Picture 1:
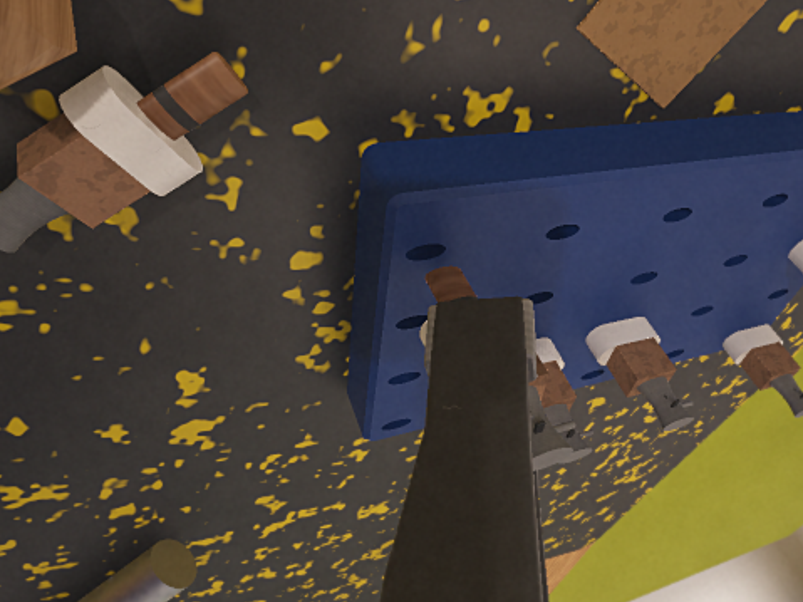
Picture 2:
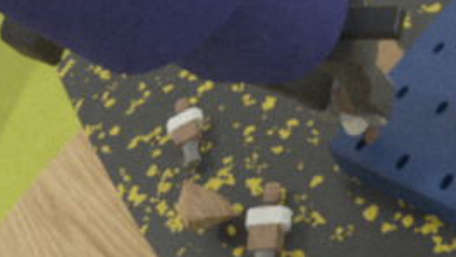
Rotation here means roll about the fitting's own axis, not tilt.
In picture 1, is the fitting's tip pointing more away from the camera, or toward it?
away
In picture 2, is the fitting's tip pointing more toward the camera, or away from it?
away
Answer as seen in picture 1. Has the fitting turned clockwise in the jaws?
yes
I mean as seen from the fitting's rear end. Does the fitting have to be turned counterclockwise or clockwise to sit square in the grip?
counterclockwise
